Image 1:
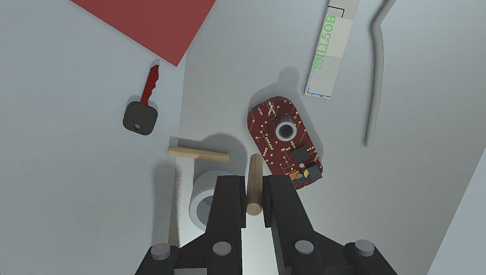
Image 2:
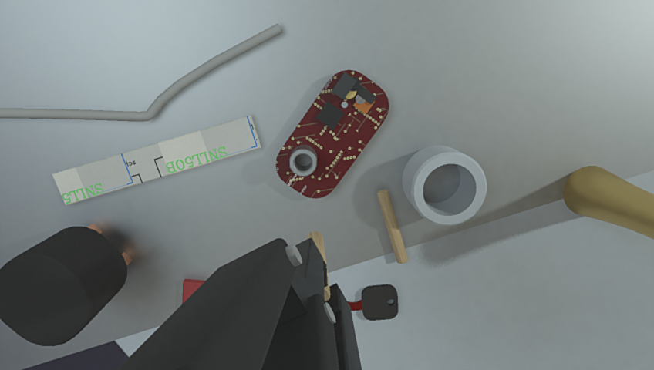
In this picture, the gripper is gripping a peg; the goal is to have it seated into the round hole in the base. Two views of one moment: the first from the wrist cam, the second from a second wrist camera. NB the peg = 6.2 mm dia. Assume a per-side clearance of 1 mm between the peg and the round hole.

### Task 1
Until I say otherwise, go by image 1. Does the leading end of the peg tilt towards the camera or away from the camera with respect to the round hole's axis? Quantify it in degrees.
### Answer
Away, 1°
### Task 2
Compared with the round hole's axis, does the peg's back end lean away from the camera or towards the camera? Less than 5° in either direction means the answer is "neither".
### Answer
neither
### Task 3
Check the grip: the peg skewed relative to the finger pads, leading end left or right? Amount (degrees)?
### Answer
Right, 5°
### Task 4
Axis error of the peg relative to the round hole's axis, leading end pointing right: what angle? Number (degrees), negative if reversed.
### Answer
5
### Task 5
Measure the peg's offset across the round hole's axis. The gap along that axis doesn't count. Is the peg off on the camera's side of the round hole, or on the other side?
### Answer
the camera's side
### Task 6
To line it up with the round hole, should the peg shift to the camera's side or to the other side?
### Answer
the other side
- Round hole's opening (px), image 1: (286, 131)
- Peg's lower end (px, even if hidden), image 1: (256, 159)
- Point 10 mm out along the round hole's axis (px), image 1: (288, 137)
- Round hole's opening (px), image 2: (302, 162)
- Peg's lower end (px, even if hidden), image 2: (314, 238)
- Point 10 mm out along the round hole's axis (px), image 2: (302, 166)
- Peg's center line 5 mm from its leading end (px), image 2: (315, 243)
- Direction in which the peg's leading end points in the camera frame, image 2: [-0.06, -0.30, 0.95]
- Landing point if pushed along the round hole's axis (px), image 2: (315, 205)
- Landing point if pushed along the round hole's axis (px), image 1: (251, 125)
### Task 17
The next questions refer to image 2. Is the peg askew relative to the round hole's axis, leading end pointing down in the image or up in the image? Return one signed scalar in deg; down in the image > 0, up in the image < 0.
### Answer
-4
